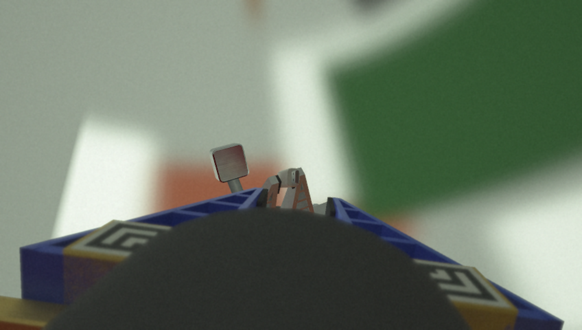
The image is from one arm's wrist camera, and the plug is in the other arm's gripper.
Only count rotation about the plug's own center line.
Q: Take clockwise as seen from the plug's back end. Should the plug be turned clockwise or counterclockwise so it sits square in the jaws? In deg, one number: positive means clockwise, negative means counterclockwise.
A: 19
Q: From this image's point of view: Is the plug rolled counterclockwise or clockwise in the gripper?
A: clockwise
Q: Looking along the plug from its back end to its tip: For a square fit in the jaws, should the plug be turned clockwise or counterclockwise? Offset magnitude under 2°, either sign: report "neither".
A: clockwise
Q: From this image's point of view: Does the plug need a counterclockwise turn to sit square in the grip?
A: yes
